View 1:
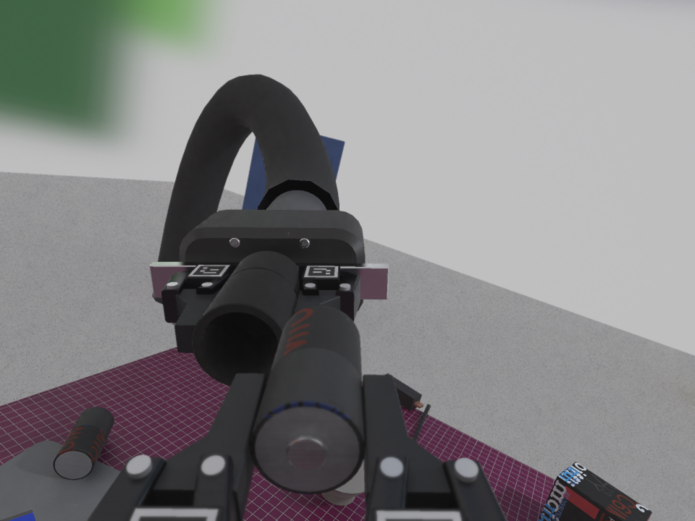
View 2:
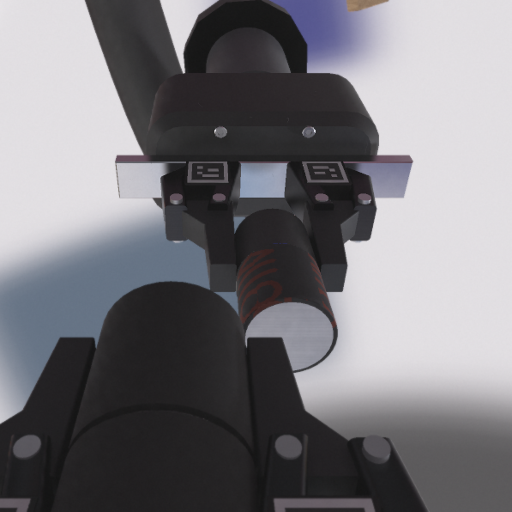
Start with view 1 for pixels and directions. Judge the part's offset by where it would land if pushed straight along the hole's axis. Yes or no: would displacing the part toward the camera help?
No
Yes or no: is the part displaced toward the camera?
Yes
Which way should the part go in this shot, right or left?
It should go left.
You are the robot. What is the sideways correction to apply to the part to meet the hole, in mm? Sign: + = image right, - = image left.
-26 mm
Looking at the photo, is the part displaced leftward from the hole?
No
